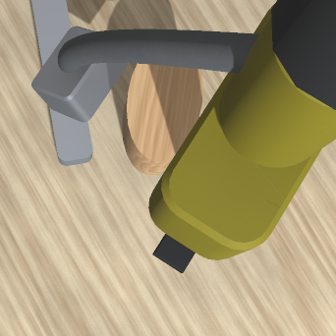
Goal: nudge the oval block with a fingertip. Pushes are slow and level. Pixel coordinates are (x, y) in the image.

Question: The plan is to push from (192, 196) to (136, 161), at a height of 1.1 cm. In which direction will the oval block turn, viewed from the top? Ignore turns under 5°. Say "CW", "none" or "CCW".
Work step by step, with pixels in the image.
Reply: In the image, it goes mostly left.
The center of mass is at (160, 107). Projected to the push's height, it's at (158, 112).
The push's line passes below the center of mass.
Pushing left, below the center of mass, turns it clockwise.
Answer: CW
